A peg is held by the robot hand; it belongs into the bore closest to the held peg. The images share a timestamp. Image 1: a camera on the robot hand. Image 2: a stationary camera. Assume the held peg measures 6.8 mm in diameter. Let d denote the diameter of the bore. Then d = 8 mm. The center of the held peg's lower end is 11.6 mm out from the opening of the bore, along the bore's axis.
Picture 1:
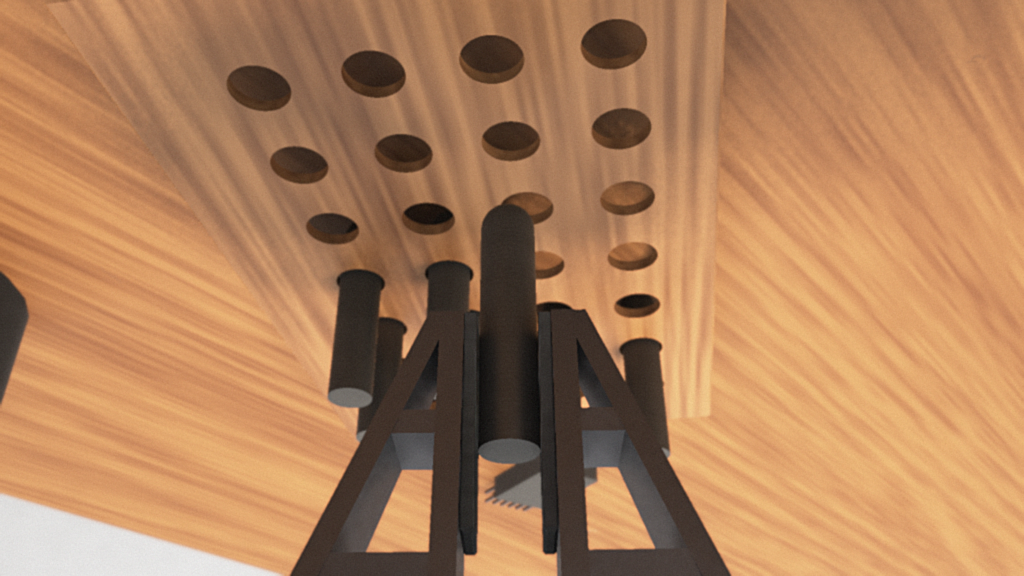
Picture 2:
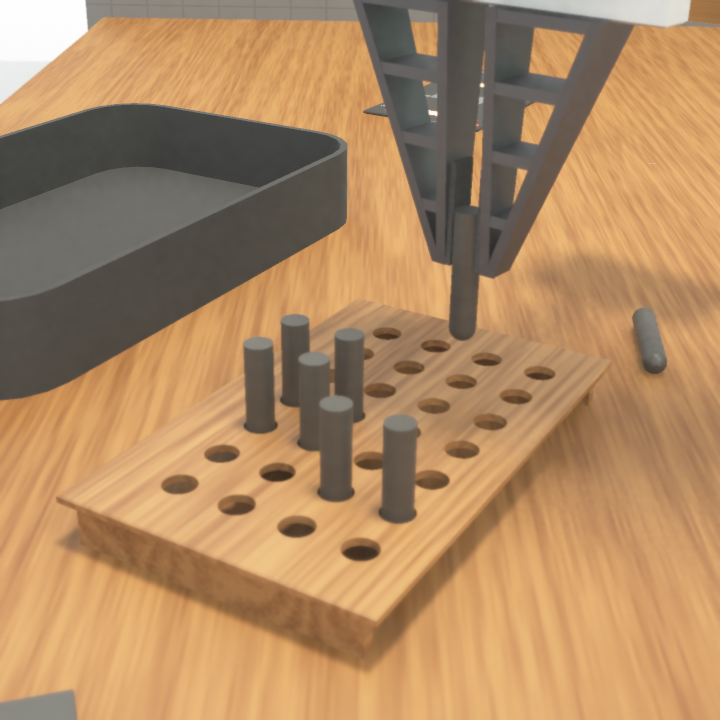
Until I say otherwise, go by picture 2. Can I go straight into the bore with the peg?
Yes. It's lined up and straight, so guide it straight in.
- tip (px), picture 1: [507, 209]
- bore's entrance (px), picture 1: [510, 141]
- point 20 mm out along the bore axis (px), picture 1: [511, 263]
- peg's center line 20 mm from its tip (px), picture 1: [508, 344]
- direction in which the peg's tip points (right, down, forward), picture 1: [-0.01, -0.83, 0.55]
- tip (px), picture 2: [461, 339]
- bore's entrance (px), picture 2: [461, 381]
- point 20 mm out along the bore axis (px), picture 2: [465, 308]
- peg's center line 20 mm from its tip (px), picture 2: [466, 263]
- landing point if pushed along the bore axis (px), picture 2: [459, 381]
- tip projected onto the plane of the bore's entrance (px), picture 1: [507, 142]
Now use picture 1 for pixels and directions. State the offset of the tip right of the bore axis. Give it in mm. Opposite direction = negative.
-0.5
